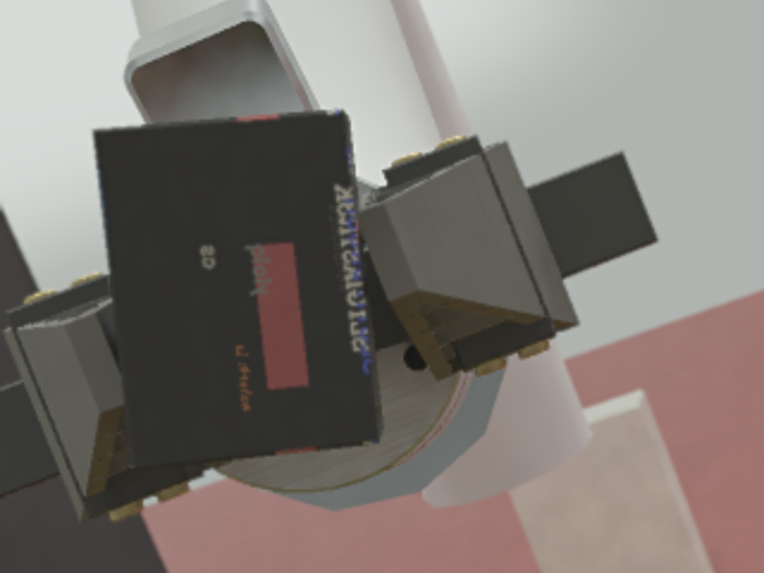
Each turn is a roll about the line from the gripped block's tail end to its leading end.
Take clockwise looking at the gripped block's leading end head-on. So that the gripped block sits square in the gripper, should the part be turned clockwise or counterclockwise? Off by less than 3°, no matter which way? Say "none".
counterclockwise
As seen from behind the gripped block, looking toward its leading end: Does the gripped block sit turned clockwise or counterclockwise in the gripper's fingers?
counterclockwise
